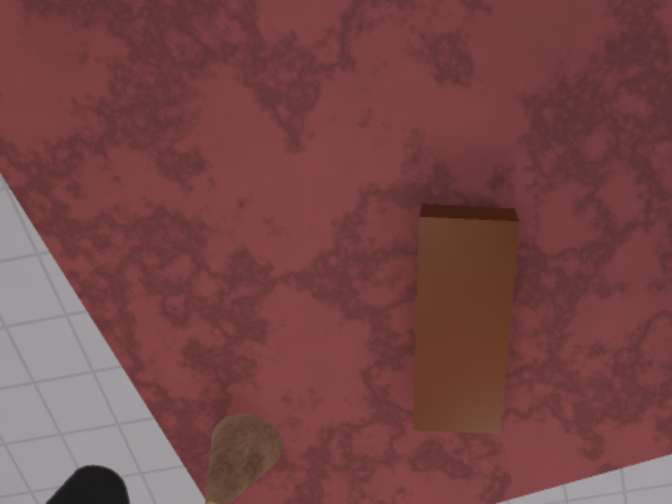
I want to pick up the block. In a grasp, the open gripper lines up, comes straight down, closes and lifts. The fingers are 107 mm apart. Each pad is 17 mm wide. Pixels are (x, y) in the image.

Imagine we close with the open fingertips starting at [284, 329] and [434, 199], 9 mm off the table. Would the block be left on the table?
Yes
